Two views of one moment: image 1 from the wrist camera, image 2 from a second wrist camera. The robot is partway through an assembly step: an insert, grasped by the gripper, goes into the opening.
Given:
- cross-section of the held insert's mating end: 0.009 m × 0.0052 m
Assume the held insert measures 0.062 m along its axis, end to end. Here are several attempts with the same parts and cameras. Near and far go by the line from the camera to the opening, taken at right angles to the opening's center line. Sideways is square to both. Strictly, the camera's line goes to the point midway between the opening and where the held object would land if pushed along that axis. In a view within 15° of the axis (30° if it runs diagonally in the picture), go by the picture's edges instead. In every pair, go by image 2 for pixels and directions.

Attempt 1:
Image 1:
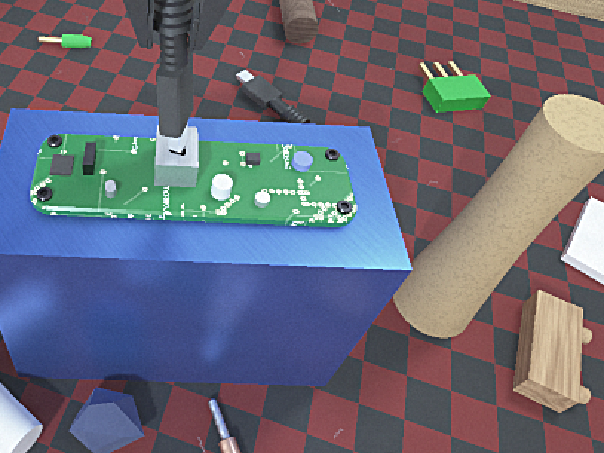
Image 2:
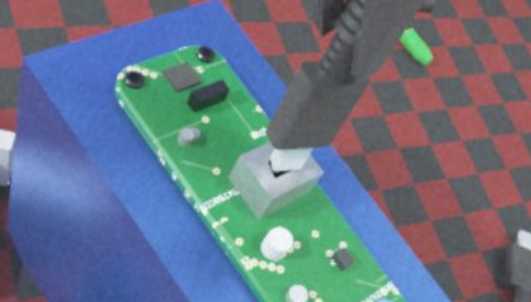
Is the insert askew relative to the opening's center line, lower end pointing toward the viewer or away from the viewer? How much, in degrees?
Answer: toward, 9°

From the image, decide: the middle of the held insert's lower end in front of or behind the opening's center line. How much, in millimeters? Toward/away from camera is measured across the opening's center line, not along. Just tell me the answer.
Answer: in front, 0.1 mm

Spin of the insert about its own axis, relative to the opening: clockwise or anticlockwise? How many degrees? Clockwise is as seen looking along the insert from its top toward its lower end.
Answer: clockwise, 17°
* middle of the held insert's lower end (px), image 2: [283, 163]
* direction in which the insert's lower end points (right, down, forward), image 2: [-0.43, 0.61, 0.66]

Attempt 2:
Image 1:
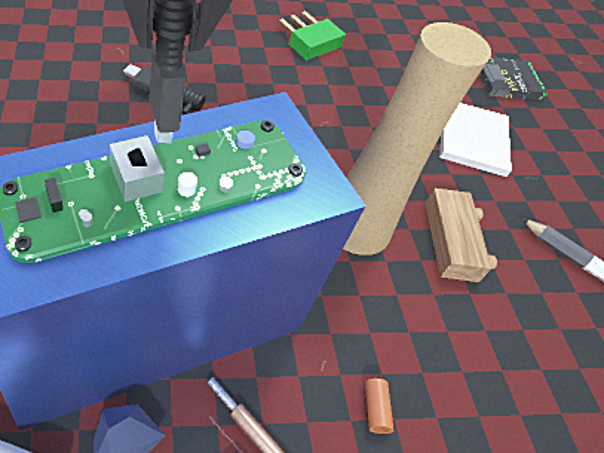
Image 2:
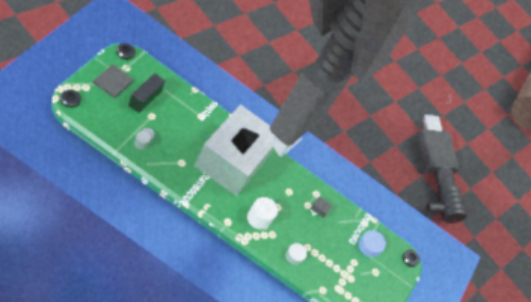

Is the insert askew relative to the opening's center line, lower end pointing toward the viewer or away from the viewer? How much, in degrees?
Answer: toward, 1°

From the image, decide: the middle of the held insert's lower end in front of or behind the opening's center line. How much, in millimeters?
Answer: in front, 0.5 mm

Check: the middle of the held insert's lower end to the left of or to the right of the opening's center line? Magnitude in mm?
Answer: right, 9.8 mm

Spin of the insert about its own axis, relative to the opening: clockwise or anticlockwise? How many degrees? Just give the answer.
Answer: clockwise, 8°
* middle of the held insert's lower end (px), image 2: [283, 142]
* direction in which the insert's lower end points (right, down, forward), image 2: [-0.42, 0.50, 0.76]

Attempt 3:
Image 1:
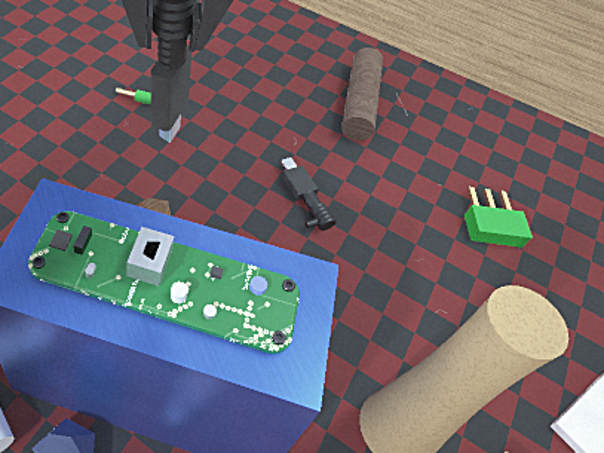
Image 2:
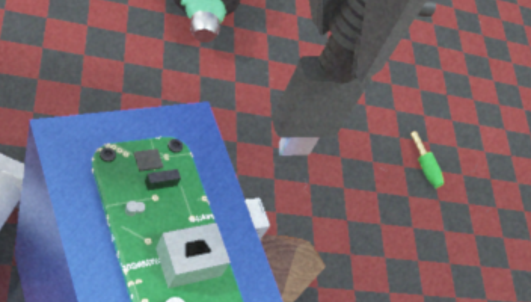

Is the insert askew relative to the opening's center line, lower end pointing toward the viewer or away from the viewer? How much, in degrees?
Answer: 0°

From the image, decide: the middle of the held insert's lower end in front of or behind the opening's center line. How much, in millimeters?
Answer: behind, 9.0 mm

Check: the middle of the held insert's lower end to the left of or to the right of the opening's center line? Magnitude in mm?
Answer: right, 9.2 mm

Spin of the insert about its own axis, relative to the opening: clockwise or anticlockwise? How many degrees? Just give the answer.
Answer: clockwise, 7°
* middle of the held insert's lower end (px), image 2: [292, 147]
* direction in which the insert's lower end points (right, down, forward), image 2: [-0.37, 0.52, 0.77]

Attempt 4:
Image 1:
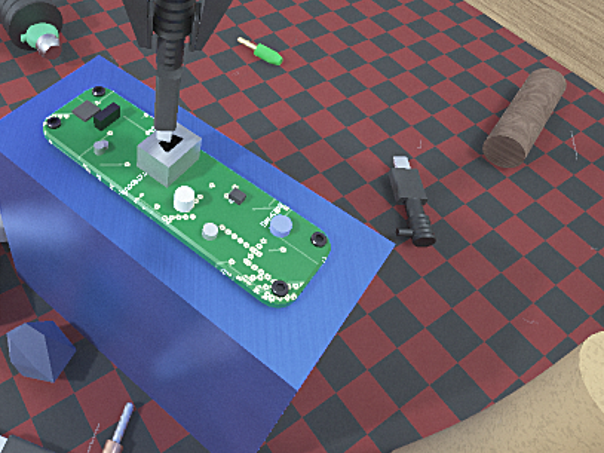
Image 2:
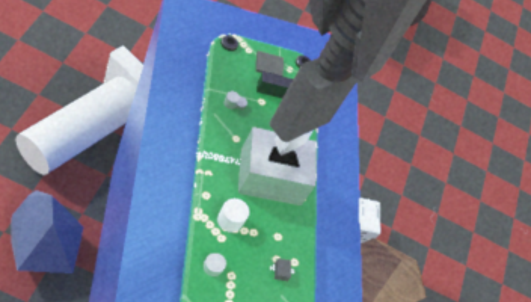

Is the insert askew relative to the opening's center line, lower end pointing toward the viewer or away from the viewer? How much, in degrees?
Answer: 0°

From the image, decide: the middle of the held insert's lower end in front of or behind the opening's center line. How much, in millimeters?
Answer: behind, 3.0 mm

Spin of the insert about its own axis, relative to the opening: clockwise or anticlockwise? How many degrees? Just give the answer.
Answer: anticlockwise, 40°
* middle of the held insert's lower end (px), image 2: [287, 142]
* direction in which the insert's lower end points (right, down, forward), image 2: [-0.40, 0.49, 0.77]
